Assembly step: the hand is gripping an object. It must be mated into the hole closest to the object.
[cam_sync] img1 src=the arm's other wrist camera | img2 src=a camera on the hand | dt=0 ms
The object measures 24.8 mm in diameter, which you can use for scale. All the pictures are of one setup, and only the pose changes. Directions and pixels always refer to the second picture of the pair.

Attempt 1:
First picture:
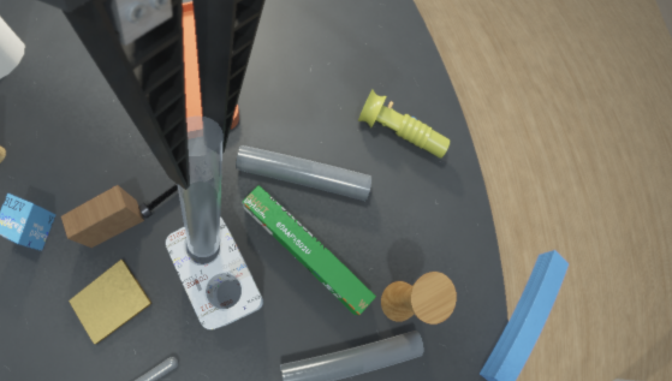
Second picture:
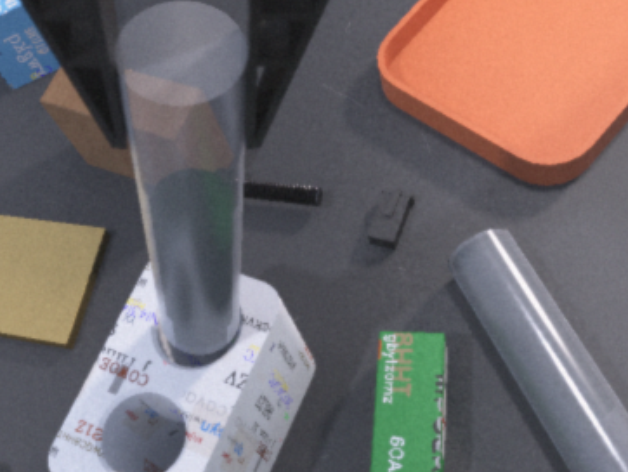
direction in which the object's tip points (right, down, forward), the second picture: [0.00, 0.43, 0.90]

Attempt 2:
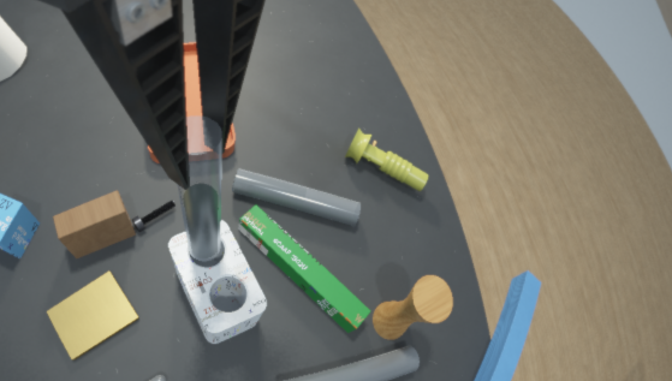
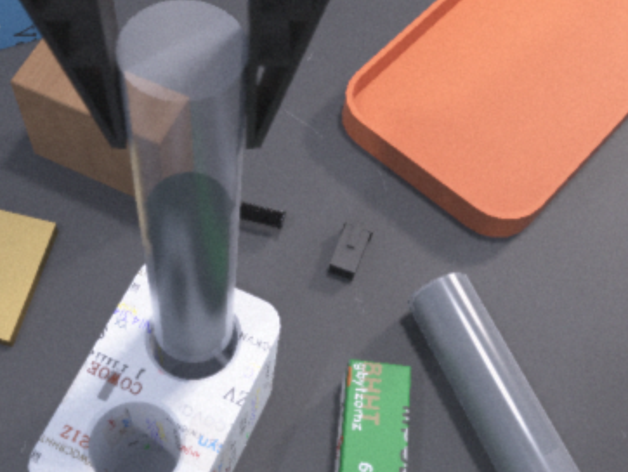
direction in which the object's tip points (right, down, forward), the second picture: [-0.02, 0.46, 0.89]

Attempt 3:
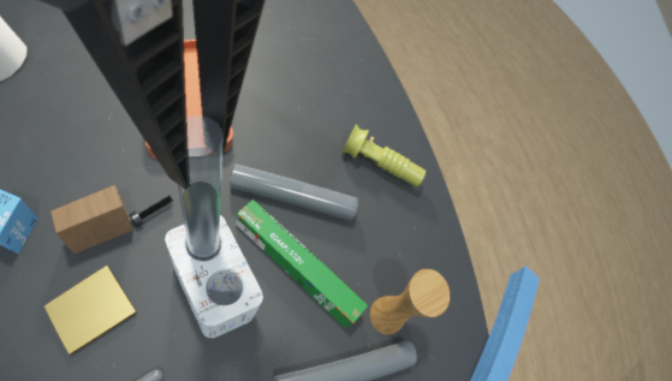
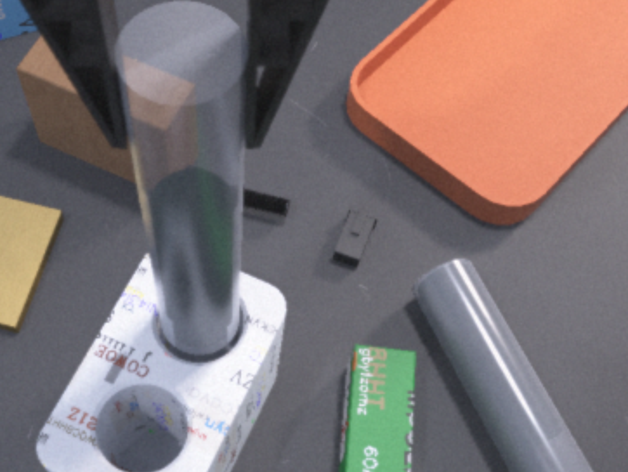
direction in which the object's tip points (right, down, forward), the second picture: [0.00, 0.43, 0.90]
